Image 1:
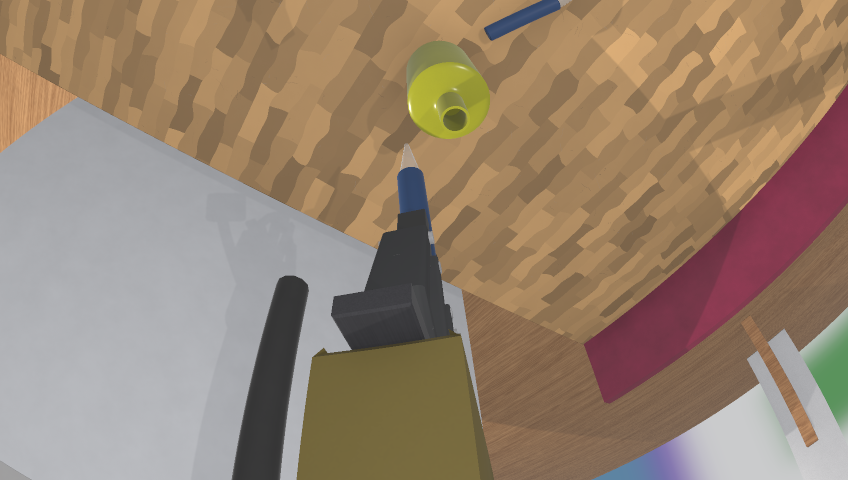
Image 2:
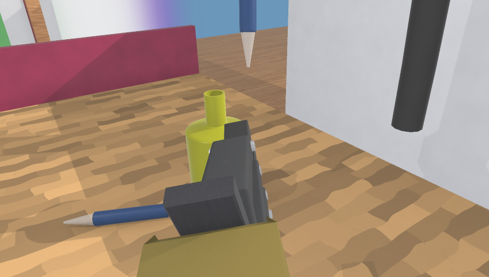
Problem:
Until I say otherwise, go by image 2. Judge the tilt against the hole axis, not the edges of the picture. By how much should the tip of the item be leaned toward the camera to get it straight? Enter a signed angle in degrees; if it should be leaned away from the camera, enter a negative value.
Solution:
-11°
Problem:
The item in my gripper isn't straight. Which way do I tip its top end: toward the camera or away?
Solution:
Toward the camera.
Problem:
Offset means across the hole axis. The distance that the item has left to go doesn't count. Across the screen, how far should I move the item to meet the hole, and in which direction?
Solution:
31.6 mm to the left
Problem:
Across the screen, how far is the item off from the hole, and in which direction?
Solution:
31.6 mm to the right
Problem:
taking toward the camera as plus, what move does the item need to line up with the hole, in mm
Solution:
-7.8 mm
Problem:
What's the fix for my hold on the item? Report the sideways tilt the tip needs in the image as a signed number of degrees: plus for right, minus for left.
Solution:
2°
